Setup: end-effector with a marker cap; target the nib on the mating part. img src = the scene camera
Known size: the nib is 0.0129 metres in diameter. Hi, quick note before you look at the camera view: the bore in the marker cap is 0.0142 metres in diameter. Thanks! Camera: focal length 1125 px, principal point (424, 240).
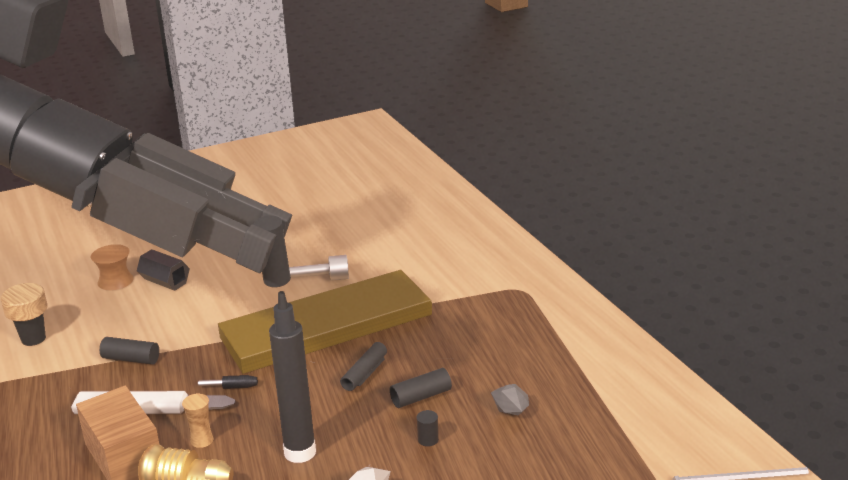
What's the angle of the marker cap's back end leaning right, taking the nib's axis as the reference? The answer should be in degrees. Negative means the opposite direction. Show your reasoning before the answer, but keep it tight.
Lower end at (277, 279)
30 mm back along its center line: (270, 238)
If it were straight, that would be at (272, 236)
The difference has a component of 1.9 px left
At about 1.71 px/mm, that's 1.9 / 1.71 = 1.1 mm
Its back end leans asin(1.1 / 30) = 2° that way, so its lower end points right
=> -2
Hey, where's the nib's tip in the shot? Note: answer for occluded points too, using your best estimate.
(281, 292)
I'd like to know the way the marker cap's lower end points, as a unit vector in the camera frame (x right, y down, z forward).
[0.06, 0.83, 0.56]
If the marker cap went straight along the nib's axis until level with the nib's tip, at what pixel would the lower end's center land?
(278, 292)
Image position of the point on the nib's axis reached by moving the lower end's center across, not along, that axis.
(279, 279)
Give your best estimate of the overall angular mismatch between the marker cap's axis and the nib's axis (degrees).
5
